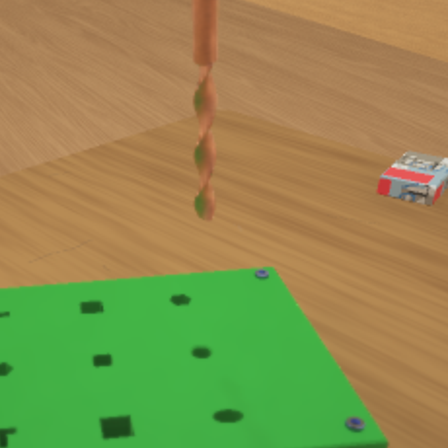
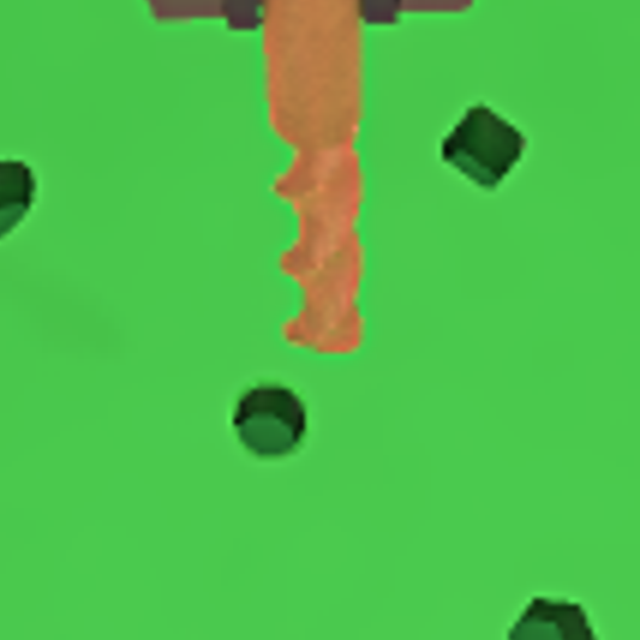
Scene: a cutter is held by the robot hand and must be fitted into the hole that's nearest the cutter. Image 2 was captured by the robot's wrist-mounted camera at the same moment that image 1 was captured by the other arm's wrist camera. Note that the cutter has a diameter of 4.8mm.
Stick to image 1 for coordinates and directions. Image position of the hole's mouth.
[201, 351]
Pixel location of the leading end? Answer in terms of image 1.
[204, 216]
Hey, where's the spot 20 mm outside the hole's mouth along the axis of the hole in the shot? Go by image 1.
[206, 283]
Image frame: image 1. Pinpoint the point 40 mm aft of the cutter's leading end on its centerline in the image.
[205, 37]
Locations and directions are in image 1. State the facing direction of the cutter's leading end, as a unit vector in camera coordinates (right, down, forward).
[0.10, 0.71, 0.70]
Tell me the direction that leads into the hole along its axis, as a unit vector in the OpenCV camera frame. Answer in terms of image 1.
[0.02, 0.81, 0.58]
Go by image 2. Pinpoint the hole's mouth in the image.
[270, 418]
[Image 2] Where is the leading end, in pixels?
[322, 335]
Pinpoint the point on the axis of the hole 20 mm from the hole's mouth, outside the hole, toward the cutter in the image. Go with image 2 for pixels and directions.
[279, 376]
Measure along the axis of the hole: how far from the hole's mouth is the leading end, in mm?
36.7 mm
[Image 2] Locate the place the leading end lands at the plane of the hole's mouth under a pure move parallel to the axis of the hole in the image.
[298, 418]
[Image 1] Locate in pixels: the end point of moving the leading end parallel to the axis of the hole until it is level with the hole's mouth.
[195, 348]
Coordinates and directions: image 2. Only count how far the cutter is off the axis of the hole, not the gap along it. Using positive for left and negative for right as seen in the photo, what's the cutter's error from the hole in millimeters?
-2.0 mm
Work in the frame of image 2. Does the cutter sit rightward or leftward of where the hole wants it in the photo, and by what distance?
Rightward, 2.0 mm
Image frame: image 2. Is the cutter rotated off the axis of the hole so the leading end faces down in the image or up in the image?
down
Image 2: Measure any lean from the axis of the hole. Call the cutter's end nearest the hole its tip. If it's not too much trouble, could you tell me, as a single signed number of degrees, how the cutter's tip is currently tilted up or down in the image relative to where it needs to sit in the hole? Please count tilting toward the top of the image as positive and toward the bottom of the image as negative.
-9.4°
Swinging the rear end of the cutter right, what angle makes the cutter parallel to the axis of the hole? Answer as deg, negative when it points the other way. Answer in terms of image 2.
3.2
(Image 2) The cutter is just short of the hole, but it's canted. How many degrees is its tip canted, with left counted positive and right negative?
-3.2°
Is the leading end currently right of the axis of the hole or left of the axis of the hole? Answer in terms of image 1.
left
